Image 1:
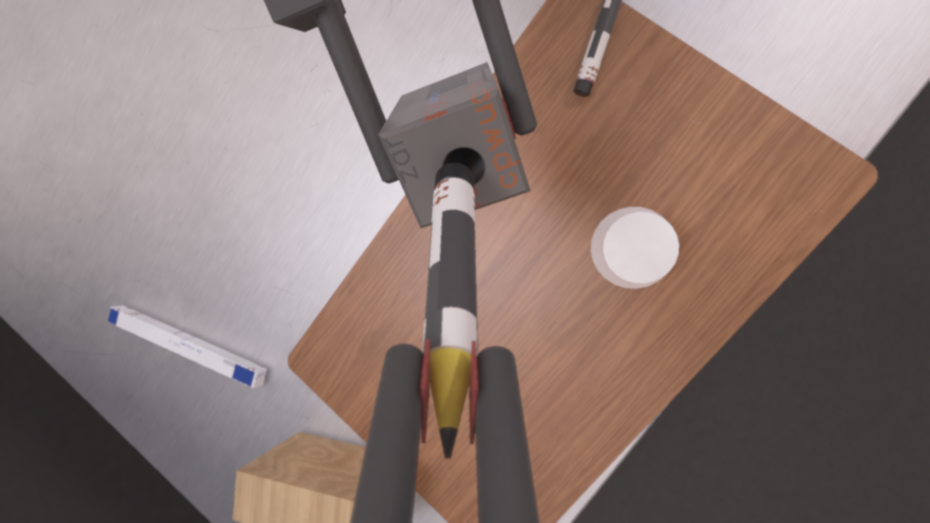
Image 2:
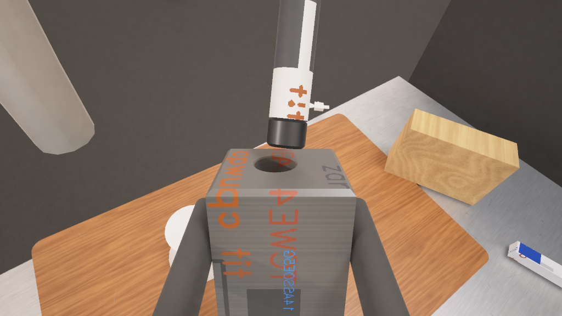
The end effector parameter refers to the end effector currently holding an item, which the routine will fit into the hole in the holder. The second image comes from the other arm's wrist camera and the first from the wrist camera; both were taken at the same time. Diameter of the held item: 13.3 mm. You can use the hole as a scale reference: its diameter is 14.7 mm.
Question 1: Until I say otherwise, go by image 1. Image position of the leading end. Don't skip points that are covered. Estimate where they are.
[454, 177]
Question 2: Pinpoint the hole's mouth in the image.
[463, 168]
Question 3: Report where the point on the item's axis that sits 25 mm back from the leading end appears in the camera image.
[453, 225]
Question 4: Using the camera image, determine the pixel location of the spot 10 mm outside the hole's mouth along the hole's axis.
[464, 177]
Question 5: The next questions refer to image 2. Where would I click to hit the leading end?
[285, 147]
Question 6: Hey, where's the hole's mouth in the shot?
[275, 163]
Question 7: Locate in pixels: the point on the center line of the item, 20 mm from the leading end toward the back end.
[291, 88]
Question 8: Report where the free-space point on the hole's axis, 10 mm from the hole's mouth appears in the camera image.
[275, 136]
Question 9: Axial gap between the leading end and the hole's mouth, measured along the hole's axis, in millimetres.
6.0 mm
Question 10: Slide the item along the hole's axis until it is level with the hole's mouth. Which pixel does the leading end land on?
[285, 163]
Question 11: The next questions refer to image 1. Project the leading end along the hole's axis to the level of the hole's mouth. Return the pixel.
[454, 172]
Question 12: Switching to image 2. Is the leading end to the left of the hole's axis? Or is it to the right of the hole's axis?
Right
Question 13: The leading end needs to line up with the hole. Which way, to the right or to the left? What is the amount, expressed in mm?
Left, 3.5 mm
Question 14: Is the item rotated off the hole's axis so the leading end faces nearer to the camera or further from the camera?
Nearer
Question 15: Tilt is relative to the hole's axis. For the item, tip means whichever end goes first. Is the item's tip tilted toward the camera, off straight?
Yes.
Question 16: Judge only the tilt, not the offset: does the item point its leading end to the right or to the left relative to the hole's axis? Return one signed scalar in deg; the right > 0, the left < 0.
-6
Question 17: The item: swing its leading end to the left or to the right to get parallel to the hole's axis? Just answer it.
Right
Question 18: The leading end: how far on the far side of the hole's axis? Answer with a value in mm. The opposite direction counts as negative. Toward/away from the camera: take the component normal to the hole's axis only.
0.2
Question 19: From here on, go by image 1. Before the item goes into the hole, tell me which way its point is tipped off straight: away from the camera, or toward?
Toward
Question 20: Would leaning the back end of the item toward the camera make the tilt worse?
No
